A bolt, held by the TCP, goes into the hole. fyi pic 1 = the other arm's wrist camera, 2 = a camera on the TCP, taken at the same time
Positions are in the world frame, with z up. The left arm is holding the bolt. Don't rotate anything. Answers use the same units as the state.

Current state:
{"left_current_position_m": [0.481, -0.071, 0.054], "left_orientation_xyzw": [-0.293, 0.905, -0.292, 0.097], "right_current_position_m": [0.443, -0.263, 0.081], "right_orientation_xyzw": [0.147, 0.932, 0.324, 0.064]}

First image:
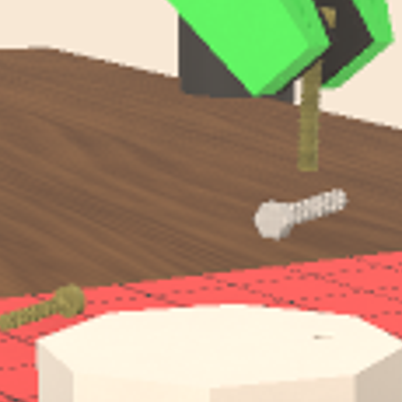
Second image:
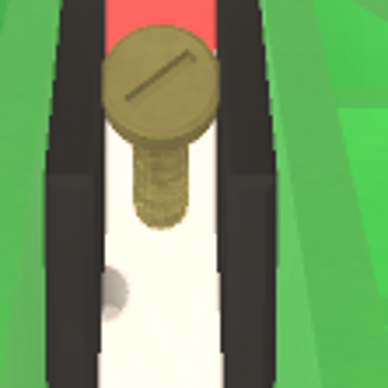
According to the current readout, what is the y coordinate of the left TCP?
-0.071
